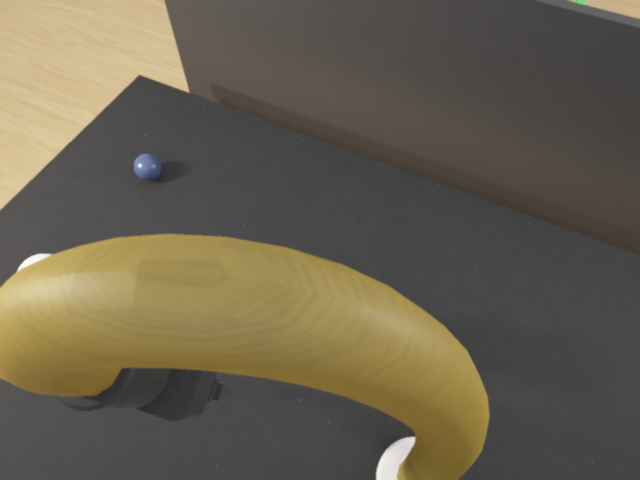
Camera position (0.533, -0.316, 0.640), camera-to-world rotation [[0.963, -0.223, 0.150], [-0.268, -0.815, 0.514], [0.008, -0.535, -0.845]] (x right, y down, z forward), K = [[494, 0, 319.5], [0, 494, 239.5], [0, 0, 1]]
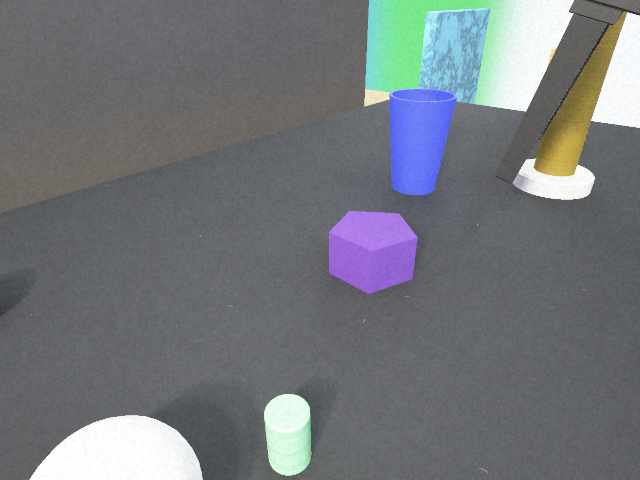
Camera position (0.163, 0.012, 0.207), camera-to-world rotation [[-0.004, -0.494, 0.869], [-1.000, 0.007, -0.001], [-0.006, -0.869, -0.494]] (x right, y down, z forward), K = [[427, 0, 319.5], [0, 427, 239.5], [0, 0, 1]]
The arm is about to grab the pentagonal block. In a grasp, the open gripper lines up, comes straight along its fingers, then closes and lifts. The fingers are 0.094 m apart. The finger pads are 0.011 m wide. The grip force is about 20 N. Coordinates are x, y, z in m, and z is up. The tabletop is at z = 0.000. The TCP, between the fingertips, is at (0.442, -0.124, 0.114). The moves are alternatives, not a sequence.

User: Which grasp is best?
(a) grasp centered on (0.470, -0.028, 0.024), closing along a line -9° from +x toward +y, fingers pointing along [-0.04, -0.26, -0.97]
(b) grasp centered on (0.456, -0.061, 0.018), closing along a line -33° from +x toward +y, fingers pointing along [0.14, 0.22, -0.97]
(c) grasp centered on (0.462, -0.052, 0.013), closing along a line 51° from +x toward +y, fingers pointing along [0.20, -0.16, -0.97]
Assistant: (a)

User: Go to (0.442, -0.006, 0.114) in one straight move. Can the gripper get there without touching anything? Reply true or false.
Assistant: true

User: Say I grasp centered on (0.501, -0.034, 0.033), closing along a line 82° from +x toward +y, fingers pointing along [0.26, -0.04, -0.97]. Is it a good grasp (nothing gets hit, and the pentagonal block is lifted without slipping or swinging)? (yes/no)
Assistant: yes

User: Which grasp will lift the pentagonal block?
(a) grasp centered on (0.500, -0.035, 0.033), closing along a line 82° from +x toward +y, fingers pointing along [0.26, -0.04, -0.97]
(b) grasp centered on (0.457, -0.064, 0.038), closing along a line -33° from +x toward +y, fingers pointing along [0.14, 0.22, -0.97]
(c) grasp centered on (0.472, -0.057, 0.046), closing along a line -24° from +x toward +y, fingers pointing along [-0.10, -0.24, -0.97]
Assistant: (a)

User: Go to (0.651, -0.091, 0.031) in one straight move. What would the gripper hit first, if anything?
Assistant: The cup

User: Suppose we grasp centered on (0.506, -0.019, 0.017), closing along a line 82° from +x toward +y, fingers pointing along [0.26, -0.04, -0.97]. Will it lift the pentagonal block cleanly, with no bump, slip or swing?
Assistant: Yes.

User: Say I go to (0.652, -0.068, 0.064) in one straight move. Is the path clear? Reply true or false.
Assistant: false

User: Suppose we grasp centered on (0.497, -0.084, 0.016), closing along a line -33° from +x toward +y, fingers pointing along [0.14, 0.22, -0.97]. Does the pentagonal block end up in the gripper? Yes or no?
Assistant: No

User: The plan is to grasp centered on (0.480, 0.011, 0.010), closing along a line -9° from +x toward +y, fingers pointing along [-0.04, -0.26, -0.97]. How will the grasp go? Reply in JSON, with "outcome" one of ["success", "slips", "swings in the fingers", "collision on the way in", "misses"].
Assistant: {"outcome": "misses"}

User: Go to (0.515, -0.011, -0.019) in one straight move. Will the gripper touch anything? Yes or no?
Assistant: Yes

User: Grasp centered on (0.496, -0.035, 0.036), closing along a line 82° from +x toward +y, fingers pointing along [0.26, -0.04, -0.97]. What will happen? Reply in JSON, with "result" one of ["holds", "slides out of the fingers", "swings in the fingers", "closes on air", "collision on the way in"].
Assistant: {"result": "holds"}

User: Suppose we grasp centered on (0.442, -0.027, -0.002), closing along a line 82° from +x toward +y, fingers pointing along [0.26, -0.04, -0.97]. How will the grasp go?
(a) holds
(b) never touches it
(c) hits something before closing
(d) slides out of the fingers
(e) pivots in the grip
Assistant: c
